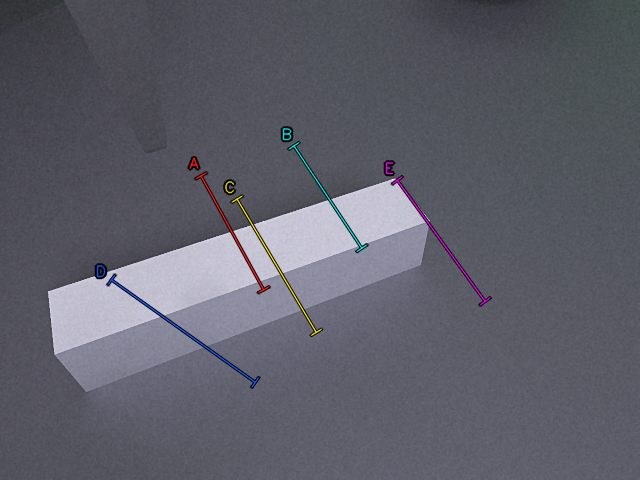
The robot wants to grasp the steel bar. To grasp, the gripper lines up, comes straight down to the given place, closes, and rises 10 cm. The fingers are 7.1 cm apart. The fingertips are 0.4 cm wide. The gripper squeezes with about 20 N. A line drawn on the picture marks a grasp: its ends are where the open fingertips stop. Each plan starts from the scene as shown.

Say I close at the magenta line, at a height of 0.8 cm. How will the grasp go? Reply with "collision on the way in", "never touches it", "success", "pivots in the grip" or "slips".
never touches it

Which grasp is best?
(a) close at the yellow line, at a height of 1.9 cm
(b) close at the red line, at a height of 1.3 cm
(a)

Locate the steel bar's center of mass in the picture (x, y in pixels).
[252, 276]
